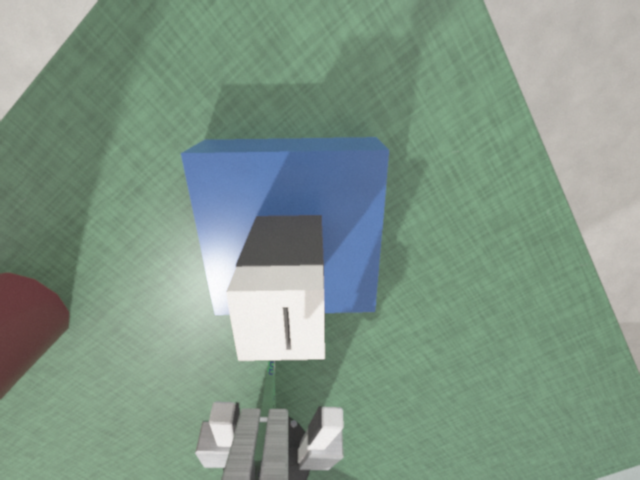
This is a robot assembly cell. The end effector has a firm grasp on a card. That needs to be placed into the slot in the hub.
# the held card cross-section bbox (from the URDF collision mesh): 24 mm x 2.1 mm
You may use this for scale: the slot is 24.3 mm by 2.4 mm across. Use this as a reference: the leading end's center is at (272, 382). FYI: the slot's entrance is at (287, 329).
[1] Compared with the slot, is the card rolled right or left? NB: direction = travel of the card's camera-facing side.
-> Right
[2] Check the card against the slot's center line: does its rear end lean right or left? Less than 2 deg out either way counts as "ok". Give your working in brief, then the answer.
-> Leading end at (272, 382)
10 mm back along its center line: (269, 408)
If it were straight, that would be at (268, 408)
The difference has a component of 0.5 px right
At about 3.01 px/mm, that's 0.5 / 3.01 = 0.2 mm
Its rear end leans asin(0.2 / 10) = 1° that way, so its leading end points left
Answer: ok
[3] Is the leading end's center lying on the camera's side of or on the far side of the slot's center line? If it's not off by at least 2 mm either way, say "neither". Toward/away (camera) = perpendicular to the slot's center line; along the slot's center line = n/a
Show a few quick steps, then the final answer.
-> Leading end at (272, 382), slot at (287, 329)
Gap along the axis ≈ 24.6 mm
Pushed straight in, it lands at (279, 333)
Its miss has a component of 4.8 px away from the camera
Scale that way ≈ 1.75 px/mm
Offset = 4.8 / 1.75 = 2.7 mm
Answer: Far side
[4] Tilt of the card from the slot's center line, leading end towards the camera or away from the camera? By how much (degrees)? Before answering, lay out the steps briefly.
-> Leading end at (272, 382)
10 mm back along its center line: (269, 408)
If it were straight, that would be at (268, 408)
The difference has a component of 0.0 px away from the camera
At about 1.92 px/mm, that's 0.0 / 1.92 = 0.0 mm
Its rear end leans asin(0.0 / 10) = 0° that way
Answer: 0 deg
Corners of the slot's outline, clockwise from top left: (282, 307), (288, 307), (291, 350), (286, 350)
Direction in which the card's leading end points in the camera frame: [-0.03, -0.47, 0.88]
